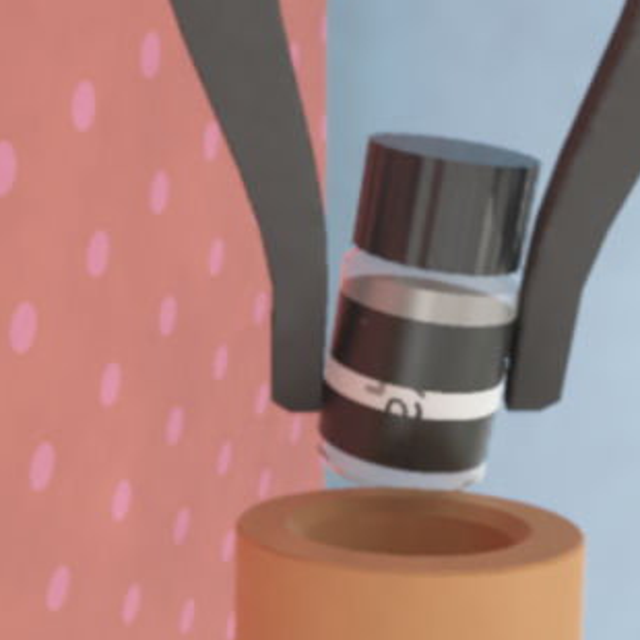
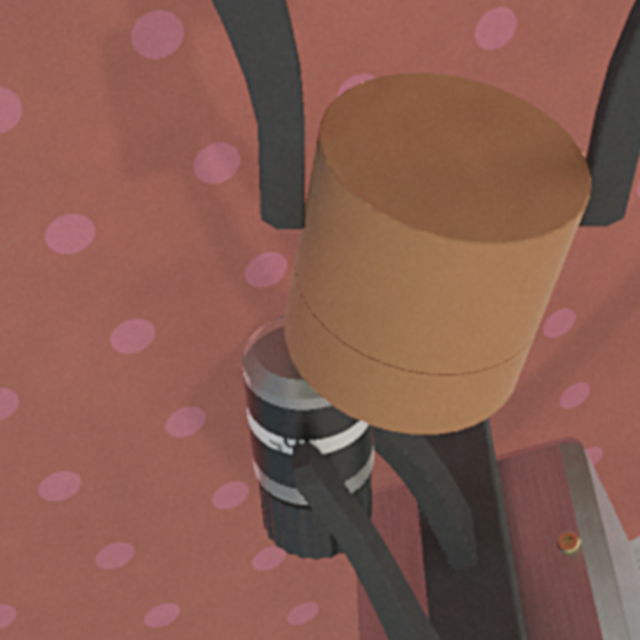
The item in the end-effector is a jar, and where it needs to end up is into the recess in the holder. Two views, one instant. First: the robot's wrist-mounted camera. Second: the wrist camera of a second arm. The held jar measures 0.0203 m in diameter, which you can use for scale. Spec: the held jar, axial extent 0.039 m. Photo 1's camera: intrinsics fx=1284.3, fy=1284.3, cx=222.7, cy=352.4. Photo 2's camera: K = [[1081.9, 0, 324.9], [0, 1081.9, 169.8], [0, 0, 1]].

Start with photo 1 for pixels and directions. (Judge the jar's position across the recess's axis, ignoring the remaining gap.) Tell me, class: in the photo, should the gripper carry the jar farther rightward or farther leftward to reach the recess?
It should carry it farther rightward.
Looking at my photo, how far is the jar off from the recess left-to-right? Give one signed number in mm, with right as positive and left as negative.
-1.4 mm
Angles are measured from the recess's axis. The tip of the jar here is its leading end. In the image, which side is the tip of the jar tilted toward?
Left
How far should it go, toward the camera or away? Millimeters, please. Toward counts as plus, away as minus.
+14.9 mm
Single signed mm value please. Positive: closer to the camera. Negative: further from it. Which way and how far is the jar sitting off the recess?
-14.9
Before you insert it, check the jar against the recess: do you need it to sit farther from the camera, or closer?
Closer
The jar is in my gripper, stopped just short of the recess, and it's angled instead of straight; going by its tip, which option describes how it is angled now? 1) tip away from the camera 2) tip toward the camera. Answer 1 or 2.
1
